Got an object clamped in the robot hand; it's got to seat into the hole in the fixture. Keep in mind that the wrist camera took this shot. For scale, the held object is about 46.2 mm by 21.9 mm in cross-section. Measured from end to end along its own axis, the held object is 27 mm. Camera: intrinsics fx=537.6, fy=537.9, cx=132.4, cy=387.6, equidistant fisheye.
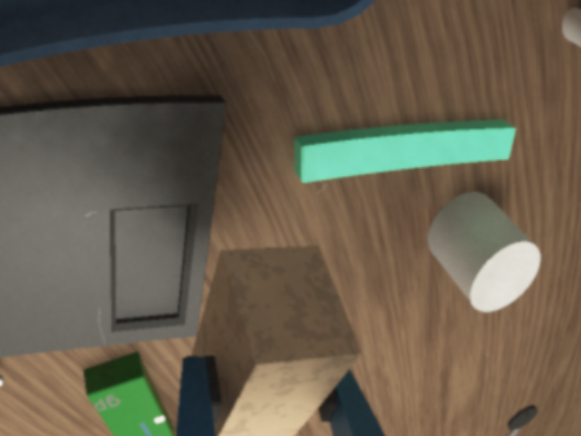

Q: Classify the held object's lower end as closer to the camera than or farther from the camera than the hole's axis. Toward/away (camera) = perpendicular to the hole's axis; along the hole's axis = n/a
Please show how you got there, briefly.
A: Leading end at (246, 309), hole at (151, 272)
Gap along the axis ≈ 46.7 mm
Pushed straight in, it lands at (198, 207)
Its miss has a component of 45.7 px closer to the camera
Scale that way ≈ 2.51 px/mm
Offset = 45.7 / 2.51 = 18.2 mm
Final answer: closer
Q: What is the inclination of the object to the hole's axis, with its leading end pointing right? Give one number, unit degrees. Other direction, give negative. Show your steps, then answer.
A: Leading end at (246, 309)
20 mm back along its center line: (268, 383)
If it were straight, that would be at (273, 372)
The difference has a component of 6.8 px left
At about 4.49 px/mm, that's 6.8 / 4.49 = 1.5 mm
Its tail end leans asin(1.5 / 20) = 4° that way, so its leading end points right
Final answer: 4
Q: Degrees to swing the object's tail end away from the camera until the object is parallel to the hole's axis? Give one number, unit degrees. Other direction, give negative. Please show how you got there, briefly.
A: If it were straight, the object would be seen about 47° from end-on
It's seen about 59° from end-on
Its tail end leans 59 - 47 = 12° farther from the camera, so its leading end points closer to the camera
Final answer: -12
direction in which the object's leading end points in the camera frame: [-0.15, -0.89, 0.43]
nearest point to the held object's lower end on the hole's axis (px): (182, 381)
